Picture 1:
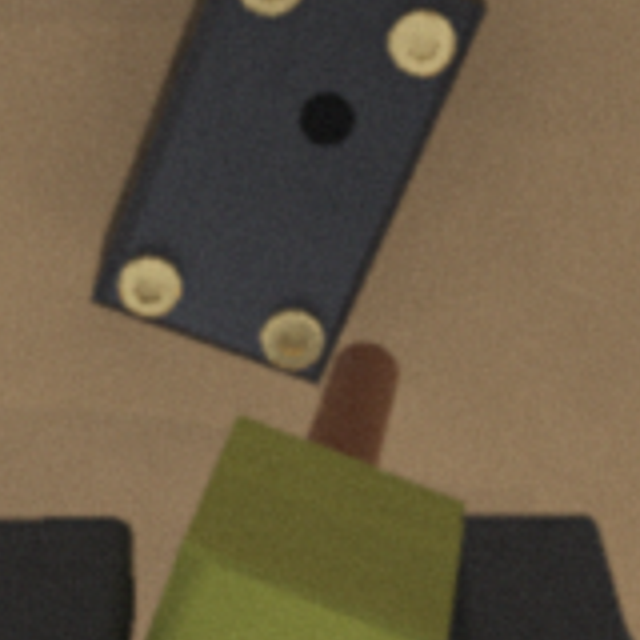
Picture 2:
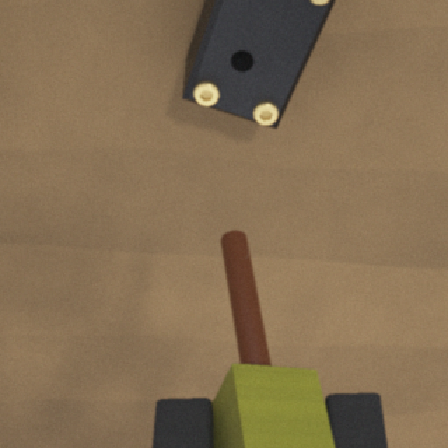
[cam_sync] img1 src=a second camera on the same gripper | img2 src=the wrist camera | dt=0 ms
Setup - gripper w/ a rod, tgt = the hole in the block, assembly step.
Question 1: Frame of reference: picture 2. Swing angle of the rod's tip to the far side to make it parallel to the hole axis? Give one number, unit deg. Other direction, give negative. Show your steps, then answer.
If it were straight, the rod would be seen about 42° from end-on
It's seen about 46° from end-on
Its tail end leans 46 - 42 = 4° to the far side, so its tip points to the near side
So: +4

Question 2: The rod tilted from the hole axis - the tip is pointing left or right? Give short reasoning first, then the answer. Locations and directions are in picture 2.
Tip at (233, 240)
30 mm back along its center line: (254, 357)
If it were straight, that would be at (232, 351)
The difference has a component of 22.1 px right
At about 5.51 px/mm, that's 22.1 / 5.51 = 4.0 mm
Its tail end leans asin(4.0 / 30) = 8° that way, so its tip points left
So: left

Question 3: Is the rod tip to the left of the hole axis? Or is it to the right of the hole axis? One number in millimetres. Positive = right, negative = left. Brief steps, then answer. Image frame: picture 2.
Tip at (233, 240), hole at (242, 61)
Gap along the axis ≈ 70.6 mm
Pushed straight in, it lands at (235, 62)
Its miss has a component of 6.5 px left
Scale that way ≈ 3.75 px/mm
Offset = 6.5 / 3.75 = 1.7 mm
So: -1.7

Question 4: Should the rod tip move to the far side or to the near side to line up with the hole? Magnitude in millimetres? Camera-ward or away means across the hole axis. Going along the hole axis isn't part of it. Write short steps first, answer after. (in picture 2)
Picture 2: tip at (233, 240), hole at (242, 61)
Picture 1: tip at (365, 374), hole at (327, 119)
Let g be the gap along the axis, d the offset away from picture 2's camera, and s the offset to the right in picture 2
s ≈ -1.7 mm
In picture 2 it looks 34.7 mm out along the axis: 0.49 g + 0.87 d + 0.01 s = 34.7
In picture 1 it looks 20.4 mm out along the axis: 0.29 g - 0.95 d - 0.11 s = 20.4
Solving: g = 70.4 mm, d = 0.2 mm
So: near side, 0.2 mm

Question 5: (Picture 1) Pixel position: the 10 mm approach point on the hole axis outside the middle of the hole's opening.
(328, 147)

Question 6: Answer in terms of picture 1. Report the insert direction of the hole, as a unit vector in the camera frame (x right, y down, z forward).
[0.01, -0.44, 0.90]

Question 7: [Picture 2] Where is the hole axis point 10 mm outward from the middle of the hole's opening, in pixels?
(242, 81)

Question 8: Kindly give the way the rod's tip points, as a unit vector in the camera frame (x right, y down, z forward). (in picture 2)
[-0.16, -0.79, 0.59]

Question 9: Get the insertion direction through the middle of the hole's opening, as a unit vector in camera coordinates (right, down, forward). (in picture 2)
[-0.03, -0.75, 0.66]

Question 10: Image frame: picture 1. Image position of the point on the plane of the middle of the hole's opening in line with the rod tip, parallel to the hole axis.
(343, 116)

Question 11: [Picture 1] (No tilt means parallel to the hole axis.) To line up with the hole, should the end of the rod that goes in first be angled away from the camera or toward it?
toward

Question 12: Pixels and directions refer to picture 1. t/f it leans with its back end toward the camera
true
